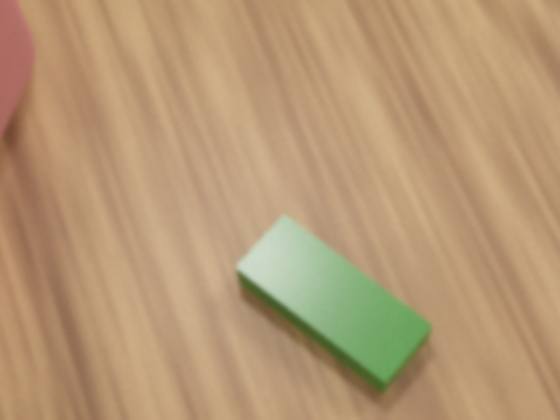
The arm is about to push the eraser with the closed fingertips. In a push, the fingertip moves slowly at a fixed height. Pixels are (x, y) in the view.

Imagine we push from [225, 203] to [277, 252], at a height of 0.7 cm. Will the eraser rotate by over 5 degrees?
No
